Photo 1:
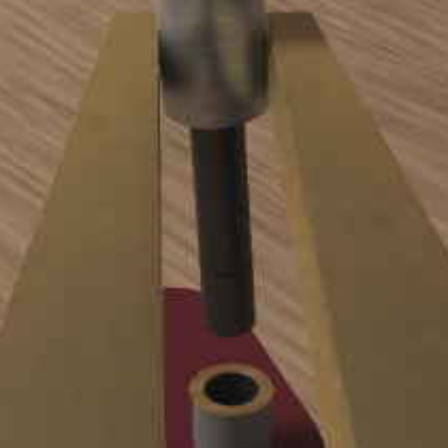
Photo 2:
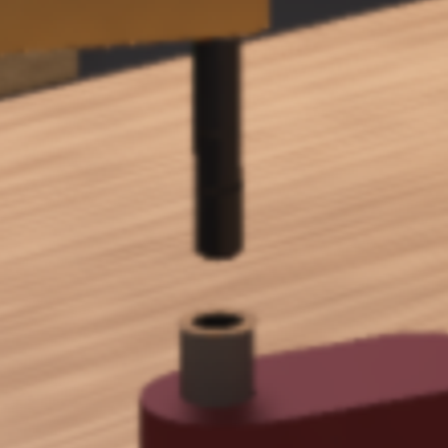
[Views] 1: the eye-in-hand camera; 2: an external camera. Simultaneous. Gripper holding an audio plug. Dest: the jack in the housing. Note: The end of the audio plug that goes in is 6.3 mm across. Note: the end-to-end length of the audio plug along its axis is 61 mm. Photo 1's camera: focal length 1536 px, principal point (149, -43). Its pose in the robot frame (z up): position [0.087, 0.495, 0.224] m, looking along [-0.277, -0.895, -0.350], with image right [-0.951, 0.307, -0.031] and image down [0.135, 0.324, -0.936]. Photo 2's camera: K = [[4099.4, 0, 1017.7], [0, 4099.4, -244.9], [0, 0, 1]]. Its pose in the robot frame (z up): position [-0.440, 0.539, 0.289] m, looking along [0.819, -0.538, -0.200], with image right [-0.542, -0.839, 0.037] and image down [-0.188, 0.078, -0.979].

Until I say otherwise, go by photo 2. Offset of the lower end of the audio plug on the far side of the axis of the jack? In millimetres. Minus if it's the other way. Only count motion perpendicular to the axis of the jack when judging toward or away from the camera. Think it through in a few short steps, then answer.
Photo 2: leading end at (218, 256), jack at (217, 321)
Photo 1: leading end at (230, 327), jack at (231, 389)
Let g be the gap along the axis, d the offset away from photo 2's camera, and s the offset to the right in photo 2
s ≈ 0.2 mm
In photo 2 it looks 8.2 mm out along the axis: 0.94 g + 0.33 d = 8.2
In photo 1 it looks 0.0 mm across the axis (right is positive): -1.0 d + 0.03 s = 0.0
Solving: g = 8.7 mm, d = 0.0 mm
Final answer: 0.0
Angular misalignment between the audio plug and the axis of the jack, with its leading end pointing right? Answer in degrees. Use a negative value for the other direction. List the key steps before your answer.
Leading end at (218, 256)
20 mm back along its center line: (217, 104)
If it were straight, that would be at (218, 106)
The difference has a component of 1.3 px left
At about 8.02 px/mm, that's 1.3 / 8.02 = 0.2 mm
Its back end leans asin(0.2 / 20) = 1° that way, so its leading end points right
Final answer: 1
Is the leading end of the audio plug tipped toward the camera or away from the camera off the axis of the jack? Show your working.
Leading end at (218, 256)
20 mm back along its center line: (217, 104)
If it were straight, that would be at (218, 106)
The difference has a component of 1.9 px away from the camera
At about 2.25 px/mm, that's 1.9 / 2.25 = 0.8 mm
Its back end leans asin(0.8 / 20) = 2° that way, so its leading end points toward the camera
Final answer: toward
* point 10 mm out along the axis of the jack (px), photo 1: (230, 319)
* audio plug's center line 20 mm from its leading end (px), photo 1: (220, 181)
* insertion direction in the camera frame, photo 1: [0.03, 0.94, 0.35]
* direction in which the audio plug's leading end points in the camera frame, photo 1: [0.07, 0.93, 0.35]
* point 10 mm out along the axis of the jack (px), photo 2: (217, 247)
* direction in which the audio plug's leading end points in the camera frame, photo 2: [-0.02, 0.99, 0.16]
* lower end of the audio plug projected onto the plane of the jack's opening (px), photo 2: (219, 321)
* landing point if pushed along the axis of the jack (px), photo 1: (231, 388)
